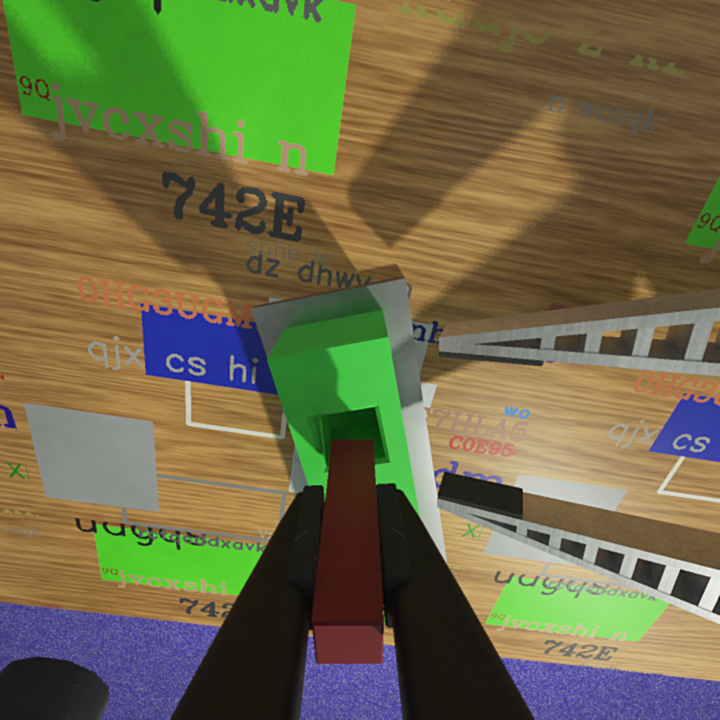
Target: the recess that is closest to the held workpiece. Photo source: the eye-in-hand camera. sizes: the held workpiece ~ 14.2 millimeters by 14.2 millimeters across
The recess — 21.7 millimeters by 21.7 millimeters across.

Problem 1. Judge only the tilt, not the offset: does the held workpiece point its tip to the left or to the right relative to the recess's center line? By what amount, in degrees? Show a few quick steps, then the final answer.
Tip at x=353, y=455
50 mm back along its center line: x=349, y=604
If it were straight, that would be at x=349, y=604
The difference has a component of 0.0 px to the right
At about 4.51 px/mm, that's 0.0 / 4.51 = 0.0 mm
Its tail end leans asin(0.0 / 50) = 0° that way
Final answer: 0°
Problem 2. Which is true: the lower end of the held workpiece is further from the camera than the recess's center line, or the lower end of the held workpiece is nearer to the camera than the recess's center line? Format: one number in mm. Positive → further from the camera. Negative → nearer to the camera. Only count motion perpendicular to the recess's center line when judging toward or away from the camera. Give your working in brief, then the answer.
Tip at x=353, y=455, recess at x=349, y=440
Gap along the axis ≈ 1.1 mm
Pushed straight in, it lands at x=353, y=453
Its miss has a component of 12.8 px further from the camera
Scale that way ≈ 2.32 px/mm
Offset = 12.8 / 2.32 = 5.5 mm
Final answer: +5.5
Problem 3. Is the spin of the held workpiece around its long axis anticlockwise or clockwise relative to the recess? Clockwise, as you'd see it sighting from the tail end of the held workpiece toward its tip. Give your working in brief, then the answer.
Across its tip, its midline runs from x=334, y=455 to x=371, y=455
Matched to the recess, that would run from x=334, y=458 to x=371, y=452
So it's rolled about 11° clockwise
Final answer: Clockwise
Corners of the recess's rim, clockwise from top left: x=311, y=419, x=375, y=408, x=385, y=460, x=326, y=469
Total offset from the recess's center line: 5.7 mm
